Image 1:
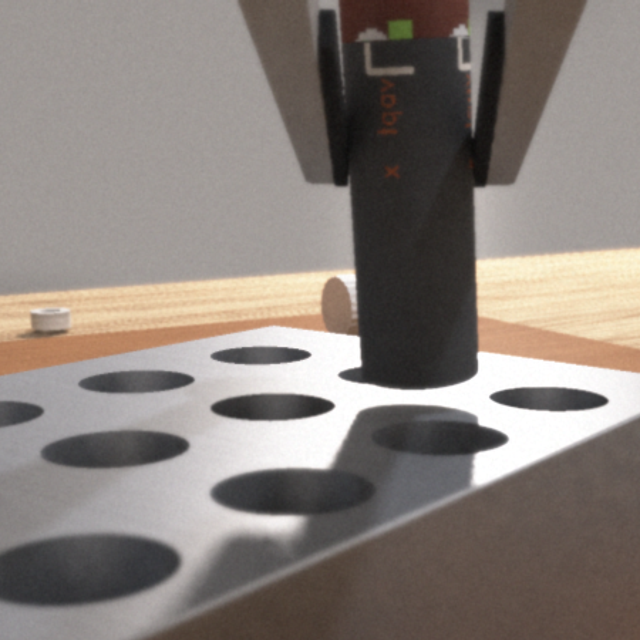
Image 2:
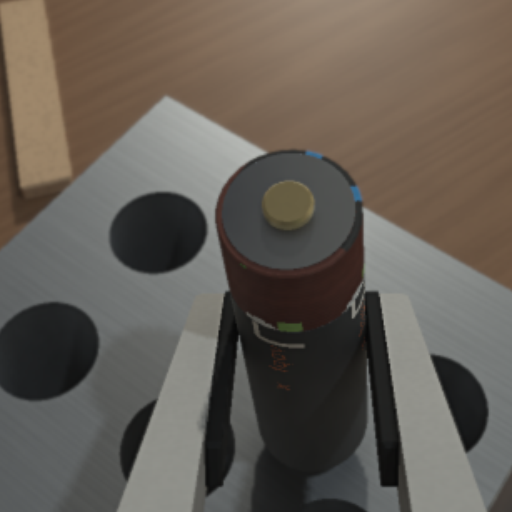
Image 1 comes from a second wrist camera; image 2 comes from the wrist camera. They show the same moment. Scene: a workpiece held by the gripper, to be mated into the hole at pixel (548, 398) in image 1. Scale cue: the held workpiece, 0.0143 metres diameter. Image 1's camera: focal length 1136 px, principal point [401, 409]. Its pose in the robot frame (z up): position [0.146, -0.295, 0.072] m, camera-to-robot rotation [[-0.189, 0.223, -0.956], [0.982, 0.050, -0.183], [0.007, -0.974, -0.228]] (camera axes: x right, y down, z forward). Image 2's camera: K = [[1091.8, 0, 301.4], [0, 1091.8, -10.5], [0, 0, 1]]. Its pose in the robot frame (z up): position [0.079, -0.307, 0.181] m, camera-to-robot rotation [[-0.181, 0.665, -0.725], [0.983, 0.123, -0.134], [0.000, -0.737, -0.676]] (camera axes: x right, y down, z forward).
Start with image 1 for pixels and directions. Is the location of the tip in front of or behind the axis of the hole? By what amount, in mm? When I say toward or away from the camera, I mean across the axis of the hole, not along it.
in front, 4 mm
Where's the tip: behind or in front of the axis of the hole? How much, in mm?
in front, 4 mm
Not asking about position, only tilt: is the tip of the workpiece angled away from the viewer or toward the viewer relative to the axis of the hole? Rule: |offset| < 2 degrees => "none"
away
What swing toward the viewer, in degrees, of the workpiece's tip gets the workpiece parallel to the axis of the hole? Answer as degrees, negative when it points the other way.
4.6
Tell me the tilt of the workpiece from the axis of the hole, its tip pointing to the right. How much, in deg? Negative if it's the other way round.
2.8
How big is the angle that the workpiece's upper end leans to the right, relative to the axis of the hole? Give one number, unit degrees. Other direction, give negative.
-2.8
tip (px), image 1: [420, 375]
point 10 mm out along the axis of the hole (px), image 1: [551, 318]
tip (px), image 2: [312, 415]
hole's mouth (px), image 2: [432, 405]
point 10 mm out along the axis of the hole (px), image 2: [438, 368]
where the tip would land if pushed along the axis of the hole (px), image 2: [312, 427]
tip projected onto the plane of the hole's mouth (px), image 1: [419, 402]
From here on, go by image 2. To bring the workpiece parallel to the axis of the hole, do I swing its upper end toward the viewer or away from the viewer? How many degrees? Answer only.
away, 4.7 degrees
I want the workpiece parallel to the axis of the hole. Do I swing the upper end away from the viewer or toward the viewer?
away
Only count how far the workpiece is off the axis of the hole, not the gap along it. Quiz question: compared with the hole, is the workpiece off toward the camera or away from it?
Toward it
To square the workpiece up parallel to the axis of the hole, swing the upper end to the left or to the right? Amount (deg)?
right, 2.5 degrees
